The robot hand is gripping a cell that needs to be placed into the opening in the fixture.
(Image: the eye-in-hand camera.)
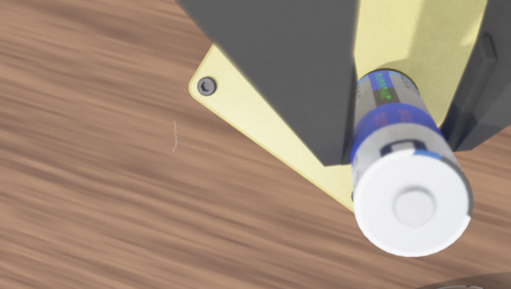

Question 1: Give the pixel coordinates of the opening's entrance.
[384, 103]

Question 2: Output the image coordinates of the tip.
[383, 105]

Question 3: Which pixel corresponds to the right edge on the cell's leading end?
[419, 104]

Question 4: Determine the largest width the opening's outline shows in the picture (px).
71

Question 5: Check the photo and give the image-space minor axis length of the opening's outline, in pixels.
69

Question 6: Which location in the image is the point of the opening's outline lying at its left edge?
[349, 102]

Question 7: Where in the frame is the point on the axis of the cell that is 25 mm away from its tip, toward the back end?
[391, 132]

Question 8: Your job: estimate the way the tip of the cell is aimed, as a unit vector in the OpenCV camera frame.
[0.13, -0.31, 0.94]

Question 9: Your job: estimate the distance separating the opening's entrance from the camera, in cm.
16.6 cm

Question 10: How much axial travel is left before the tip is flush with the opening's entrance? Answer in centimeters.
Unclear when looking along the axis: probably 0.00 to 1.40 cm. A side view would help.

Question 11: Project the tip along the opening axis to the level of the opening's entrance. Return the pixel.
[383, 103]

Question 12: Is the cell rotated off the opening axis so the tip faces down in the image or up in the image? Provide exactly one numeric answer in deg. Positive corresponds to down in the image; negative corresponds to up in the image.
-9

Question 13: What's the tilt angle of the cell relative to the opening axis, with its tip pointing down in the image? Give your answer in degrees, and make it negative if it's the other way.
-9

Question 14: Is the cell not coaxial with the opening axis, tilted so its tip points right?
No
